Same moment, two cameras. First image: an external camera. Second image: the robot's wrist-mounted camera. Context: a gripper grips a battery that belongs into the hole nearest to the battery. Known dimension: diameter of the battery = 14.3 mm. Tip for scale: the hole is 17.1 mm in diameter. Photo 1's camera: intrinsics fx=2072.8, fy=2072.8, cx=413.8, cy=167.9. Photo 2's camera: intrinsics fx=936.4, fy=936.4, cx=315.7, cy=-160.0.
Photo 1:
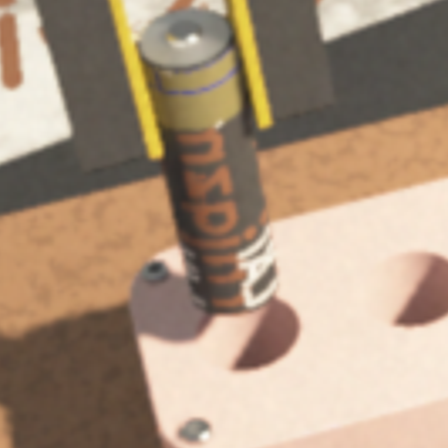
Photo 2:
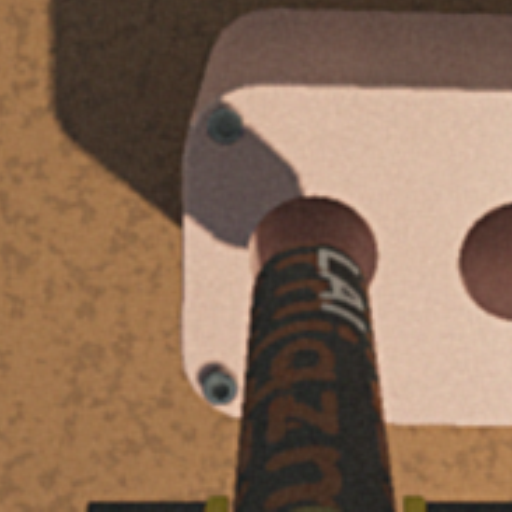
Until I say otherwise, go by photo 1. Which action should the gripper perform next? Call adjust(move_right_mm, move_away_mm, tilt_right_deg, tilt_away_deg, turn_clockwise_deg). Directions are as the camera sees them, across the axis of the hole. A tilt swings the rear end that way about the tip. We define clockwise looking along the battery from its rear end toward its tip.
adjust(0.5, -0.8, 0, 0, 0)
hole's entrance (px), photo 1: (247, 331)
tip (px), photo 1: (234, 285)
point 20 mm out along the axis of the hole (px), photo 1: (229, 243)
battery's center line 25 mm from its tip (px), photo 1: (211, 168)
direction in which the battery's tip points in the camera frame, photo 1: [0.08, 0.74, 0.67]
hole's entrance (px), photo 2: (313, 256)
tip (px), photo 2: (310, 296)
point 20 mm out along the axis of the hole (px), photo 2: (314, 358)
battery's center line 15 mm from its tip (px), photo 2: (311, 382)
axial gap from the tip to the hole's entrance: 10 mm
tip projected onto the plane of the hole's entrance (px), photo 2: (310, 251)
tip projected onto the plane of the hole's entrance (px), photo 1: (243, 329)
